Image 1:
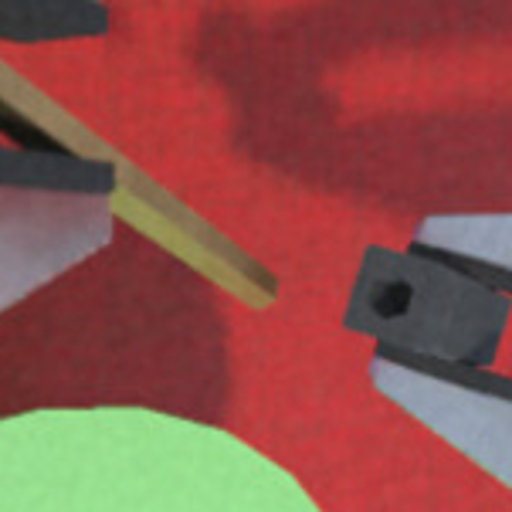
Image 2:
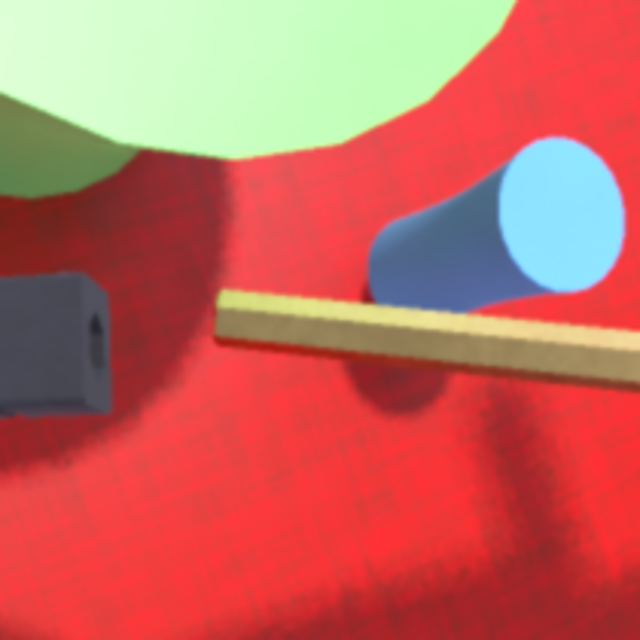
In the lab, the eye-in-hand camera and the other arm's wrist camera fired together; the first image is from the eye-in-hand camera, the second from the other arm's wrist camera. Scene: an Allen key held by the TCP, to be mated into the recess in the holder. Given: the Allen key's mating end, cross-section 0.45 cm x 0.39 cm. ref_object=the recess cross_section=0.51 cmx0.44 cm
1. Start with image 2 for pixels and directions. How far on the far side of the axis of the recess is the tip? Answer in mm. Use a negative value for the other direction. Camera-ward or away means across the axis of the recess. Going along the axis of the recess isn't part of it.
11
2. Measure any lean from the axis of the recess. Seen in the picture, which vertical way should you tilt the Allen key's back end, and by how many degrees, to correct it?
Up, 9°
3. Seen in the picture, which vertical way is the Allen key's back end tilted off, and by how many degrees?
Down, 9°
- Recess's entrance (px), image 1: (390, 295)
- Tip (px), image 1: (261, 290)
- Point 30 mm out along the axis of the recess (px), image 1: (264, 251)
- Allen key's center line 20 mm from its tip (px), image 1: (173, 225)
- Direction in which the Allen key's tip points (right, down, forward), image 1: [0.30, 0.27, 0.91]
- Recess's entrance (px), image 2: (97, 346)
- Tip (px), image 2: (215, 317)
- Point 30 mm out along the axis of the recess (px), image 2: (530, 322)
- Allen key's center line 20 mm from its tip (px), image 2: (472, 345)
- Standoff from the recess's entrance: 7 mm
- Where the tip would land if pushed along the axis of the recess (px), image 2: (125, 323)
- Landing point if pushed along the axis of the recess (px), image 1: (291, 298)
